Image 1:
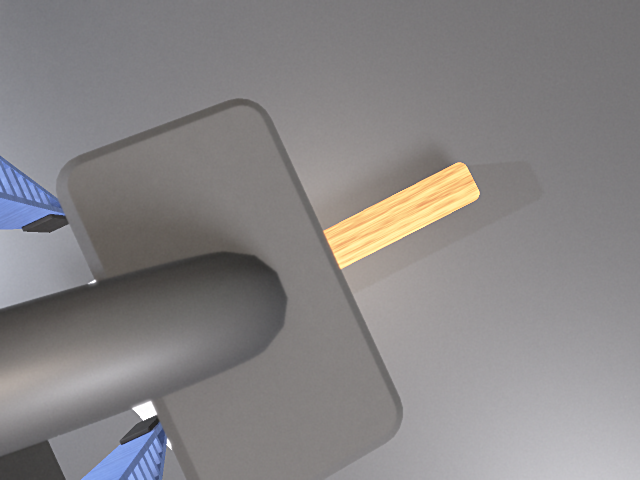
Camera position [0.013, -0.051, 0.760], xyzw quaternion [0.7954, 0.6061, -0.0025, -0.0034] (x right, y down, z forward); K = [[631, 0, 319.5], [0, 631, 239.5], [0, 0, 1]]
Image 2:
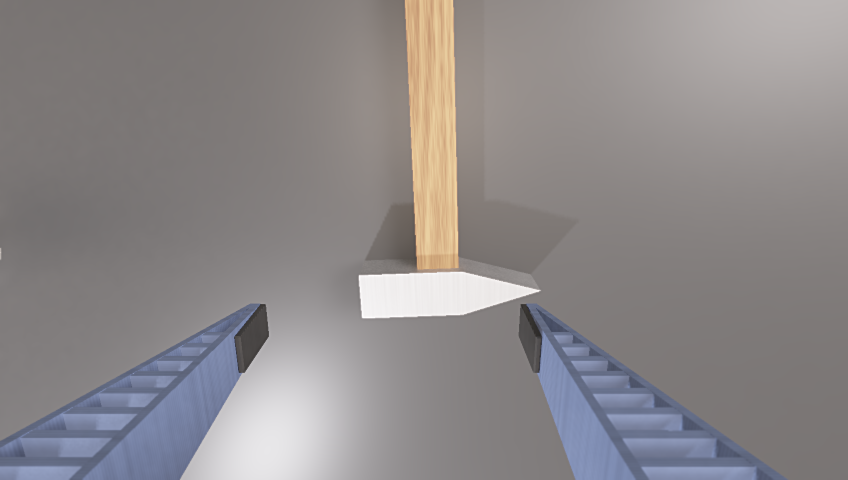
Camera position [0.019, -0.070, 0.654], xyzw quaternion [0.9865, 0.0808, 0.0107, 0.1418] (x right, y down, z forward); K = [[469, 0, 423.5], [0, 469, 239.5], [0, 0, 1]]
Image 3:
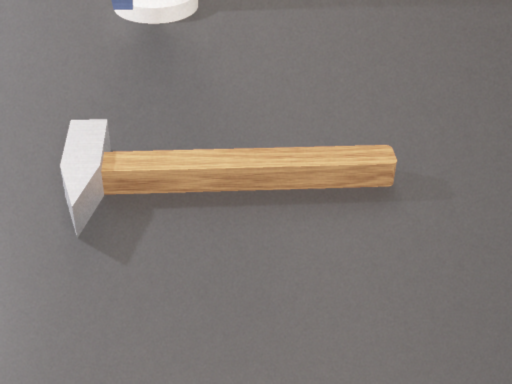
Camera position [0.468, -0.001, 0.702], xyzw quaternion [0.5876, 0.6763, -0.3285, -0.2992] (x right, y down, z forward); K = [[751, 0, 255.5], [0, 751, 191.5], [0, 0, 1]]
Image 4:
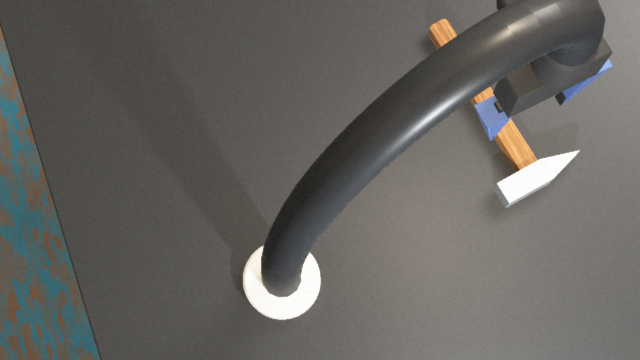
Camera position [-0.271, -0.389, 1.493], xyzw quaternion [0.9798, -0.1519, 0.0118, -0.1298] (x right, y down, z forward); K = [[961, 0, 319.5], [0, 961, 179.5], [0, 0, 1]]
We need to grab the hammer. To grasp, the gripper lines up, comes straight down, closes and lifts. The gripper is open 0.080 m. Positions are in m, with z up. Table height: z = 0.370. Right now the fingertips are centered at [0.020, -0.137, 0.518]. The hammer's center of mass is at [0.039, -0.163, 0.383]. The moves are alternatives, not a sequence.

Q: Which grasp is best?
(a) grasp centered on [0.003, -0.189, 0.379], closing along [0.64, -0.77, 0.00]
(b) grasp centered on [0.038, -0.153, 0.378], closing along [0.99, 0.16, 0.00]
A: (b)

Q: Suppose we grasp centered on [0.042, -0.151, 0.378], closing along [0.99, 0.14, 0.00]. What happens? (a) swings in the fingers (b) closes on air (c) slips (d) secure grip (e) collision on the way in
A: d

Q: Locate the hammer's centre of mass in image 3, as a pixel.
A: [104, 167]

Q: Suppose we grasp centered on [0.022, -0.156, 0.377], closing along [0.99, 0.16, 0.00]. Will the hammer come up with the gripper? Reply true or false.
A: true

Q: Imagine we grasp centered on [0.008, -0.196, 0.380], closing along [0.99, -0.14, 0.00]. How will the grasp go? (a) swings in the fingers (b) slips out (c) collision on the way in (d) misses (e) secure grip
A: b

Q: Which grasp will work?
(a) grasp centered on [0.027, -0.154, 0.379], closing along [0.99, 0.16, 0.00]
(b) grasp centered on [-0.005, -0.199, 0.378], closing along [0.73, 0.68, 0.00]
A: (a)

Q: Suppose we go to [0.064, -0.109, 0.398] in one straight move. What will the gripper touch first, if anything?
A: Nothing

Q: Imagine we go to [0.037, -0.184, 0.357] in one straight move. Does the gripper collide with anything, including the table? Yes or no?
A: Yes

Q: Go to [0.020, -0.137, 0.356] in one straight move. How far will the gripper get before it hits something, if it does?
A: About 0.149 m
